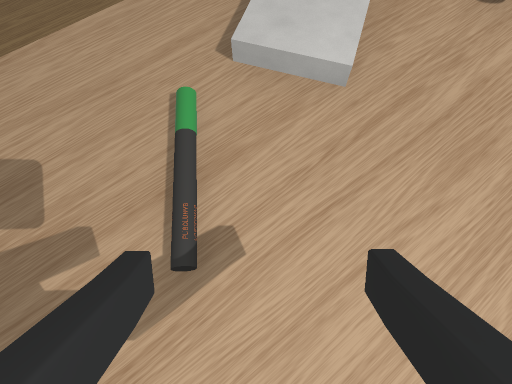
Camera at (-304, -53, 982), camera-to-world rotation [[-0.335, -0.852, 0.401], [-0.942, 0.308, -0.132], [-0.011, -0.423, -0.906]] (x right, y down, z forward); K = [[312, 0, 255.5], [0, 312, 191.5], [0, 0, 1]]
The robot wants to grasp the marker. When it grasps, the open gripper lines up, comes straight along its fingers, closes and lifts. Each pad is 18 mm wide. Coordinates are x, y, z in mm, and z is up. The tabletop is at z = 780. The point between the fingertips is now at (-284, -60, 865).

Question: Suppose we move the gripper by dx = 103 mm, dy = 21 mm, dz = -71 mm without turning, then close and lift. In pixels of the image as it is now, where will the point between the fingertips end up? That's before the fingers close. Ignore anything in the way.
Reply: (181, 161)

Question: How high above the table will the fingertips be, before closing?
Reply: 13 mm

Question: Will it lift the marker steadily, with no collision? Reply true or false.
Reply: true

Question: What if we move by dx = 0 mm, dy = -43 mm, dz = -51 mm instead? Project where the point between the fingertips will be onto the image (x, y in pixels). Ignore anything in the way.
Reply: (334, 262)

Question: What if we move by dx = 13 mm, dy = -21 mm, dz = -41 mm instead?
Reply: (289, 249)

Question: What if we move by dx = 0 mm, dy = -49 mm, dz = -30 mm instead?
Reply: (355, 249)

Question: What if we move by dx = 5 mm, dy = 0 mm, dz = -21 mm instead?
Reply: (255, 269)

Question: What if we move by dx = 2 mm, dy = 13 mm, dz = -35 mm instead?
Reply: (231, 292)

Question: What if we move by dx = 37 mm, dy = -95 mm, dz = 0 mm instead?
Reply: (426, 125)

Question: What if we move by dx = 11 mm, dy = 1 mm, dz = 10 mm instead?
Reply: (244, 238)
